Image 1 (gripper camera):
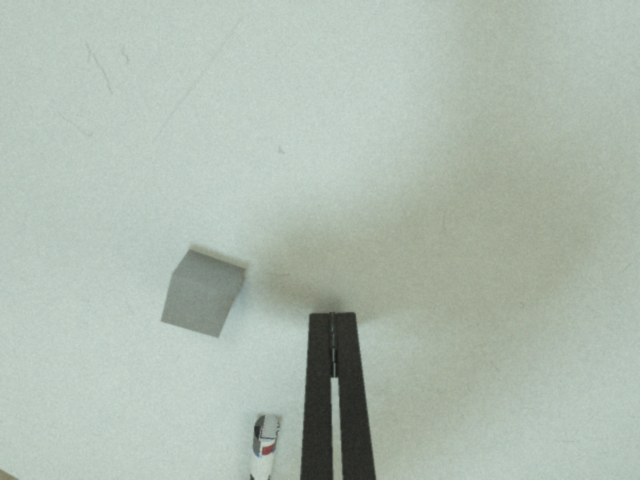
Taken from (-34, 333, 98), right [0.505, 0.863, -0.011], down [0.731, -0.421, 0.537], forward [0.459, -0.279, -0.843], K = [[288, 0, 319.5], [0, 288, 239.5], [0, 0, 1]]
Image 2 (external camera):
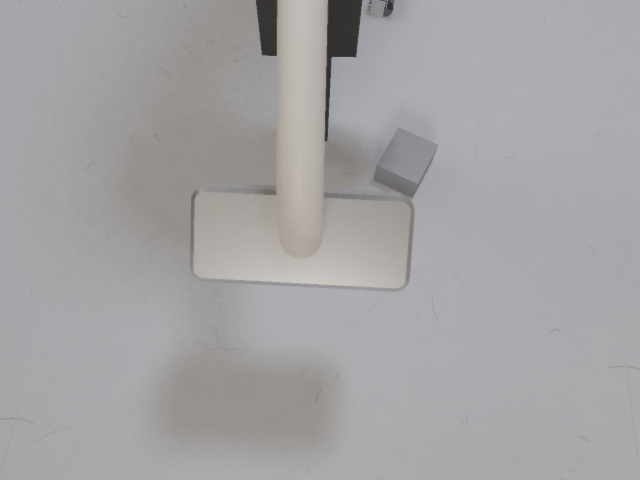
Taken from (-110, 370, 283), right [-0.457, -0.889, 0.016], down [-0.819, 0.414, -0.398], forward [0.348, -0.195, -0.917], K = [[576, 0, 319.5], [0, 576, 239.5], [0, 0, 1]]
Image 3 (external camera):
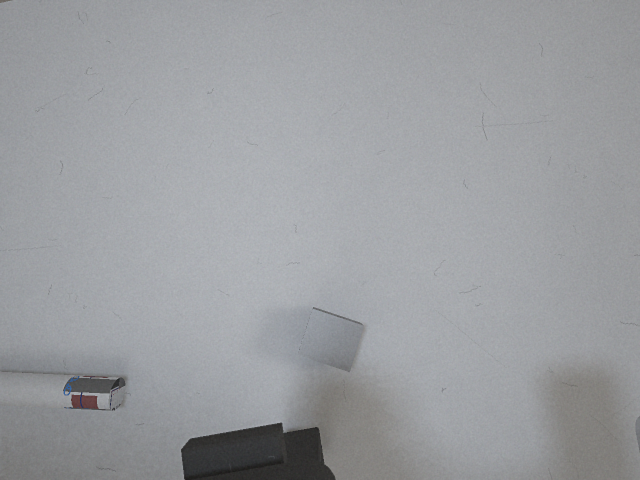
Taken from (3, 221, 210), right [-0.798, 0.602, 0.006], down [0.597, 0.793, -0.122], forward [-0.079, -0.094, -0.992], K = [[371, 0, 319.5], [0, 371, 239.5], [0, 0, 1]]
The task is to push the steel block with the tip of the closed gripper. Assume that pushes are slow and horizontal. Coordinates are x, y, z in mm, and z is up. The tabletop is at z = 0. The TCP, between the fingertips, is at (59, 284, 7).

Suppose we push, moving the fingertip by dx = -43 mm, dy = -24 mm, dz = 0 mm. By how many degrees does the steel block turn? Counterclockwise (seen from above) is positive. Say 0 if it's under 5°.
29
